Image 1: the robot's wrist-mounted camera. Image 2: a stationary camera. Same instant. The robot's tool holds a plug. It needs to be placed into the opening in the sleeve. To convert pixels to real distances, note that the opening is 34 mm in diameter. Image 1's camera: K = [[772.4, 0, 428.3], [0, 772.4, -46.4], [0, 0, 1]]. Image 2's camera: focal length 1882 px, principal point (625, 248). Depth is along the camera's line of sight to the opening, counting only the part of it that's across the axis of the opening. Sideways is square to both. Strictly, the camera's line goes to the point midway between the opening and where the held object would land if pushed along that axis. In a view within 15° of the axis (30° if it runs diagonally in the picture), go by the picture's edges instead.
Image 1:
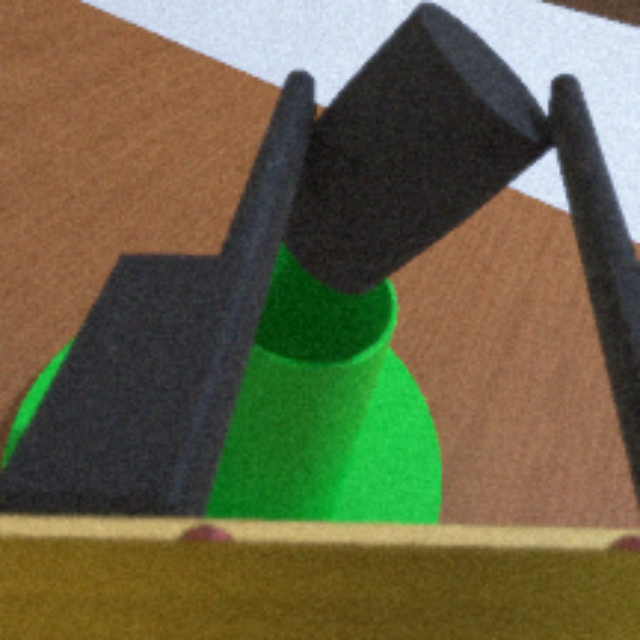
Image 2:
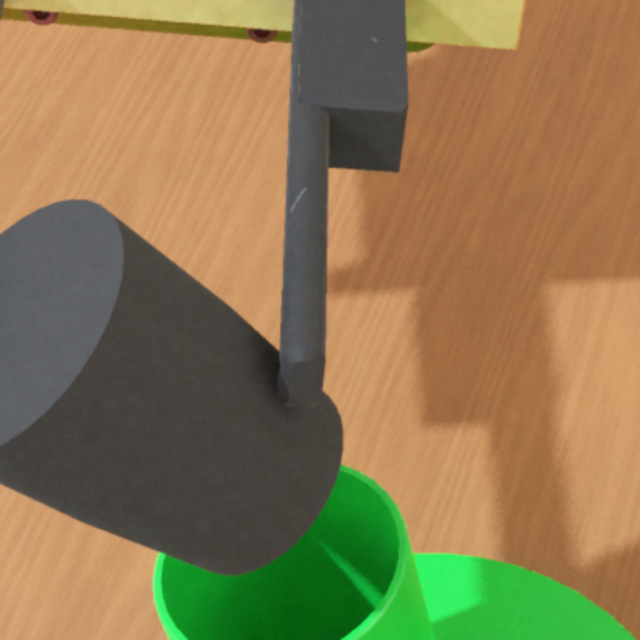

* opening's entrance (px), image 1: (310, 291)
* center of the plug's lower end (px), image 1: (323, 228)
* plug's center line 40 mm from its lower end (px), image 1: (470, 88)
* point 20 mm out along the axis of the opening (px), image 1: (332, 210)
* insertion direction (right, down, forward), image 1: [-0.26, 0.92, 0.31]
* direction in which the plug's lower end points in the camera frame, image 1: [-0.69, 0.70, 0.17]
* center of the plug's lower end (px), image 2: (261, 477)
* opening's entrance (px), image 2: (280, 559)
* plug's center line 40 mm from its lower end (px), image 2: (43, 342)
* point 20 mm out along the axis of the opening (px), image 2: (250, 474)
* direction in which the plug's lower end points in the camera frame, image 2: [0.53, 0.49, 0.69]
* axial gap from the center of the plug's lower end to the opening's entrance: 17 mm
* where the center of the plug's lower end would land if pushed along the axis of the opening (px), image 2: (286, 548)
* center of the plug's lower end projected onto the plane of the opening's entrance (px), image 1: (304, 297)

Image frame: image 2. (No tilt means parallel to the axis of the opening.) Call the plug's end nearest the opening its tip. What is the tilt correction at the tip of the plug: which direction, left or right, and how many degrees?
Left, 29°

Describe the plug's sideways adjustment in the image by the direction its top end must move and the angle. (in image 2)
Right, 29°

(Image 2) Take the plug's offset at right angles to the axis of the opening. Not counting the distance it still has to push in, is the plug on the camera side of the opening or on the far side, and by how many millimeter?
On the far side, 2 mm.

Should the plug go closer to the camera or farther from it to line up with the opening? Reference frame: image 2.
Closer

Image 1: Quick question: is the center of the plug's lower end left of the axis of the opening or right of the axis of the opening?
left

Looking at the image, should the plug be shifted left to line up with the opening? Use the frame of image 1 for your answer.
No
